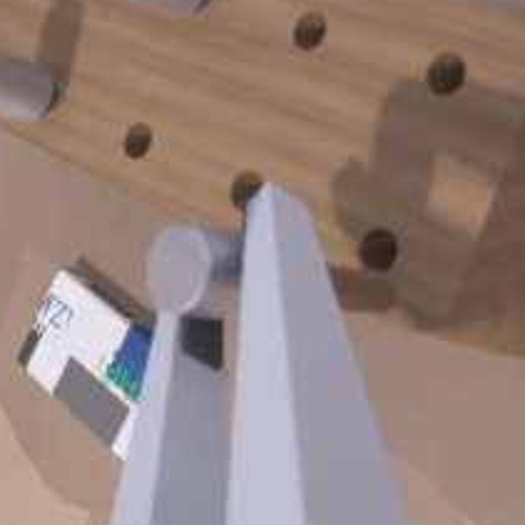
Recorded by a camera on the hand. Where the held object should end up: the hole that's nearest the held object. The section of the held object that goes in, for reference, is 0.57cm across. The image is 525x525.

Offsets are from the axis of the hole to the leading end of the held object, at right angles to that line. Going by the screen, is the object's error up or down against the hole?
The error is down on the screen.
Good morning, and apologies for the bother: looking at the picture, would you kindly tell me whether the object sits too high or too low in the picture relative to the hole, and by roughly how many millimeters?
Too low, by 5.3 mm
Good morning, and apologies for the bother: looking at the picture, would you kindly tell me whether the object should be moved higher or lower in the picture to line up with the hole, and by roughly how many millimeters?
Higher, by 5.3 mm
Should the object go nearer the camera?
No
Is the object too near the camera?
Yes
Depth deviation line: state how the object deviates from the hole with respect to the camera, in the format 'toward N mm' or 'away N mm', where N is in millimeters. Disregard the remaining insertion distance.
toward 2.2 mm
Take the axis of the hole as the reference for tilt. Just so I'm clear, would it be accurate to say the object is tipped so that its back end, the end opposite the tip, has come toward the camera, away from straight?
No
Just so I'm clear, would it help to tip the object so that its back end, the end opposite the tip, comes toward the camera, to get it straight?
Yes
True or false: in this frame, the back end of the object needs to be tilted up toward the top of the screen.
True
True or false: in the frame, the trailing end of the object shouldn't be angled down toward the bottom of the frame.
True
